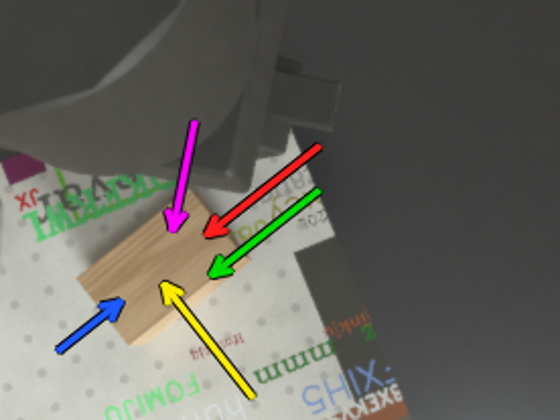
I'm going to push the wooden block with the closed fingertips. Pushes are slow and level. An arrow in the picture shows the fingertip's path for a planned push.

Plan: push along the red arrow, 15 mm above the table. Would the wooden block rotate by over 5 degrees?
No
